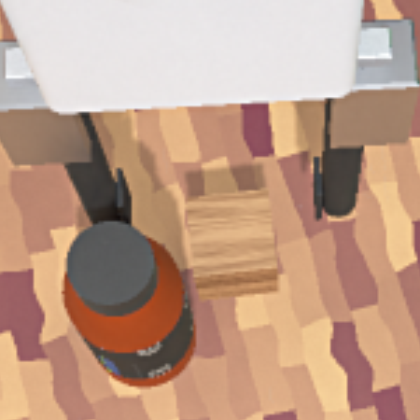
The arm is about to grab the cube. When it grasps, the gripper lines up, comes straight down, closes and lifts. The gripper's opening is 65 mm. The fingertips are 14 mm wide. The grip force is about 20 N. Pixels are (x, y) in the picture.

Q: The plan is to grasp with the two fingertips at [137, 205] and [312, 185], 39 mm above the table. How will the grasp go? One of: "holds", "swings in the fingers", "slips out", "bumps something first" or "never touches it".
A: never touches it
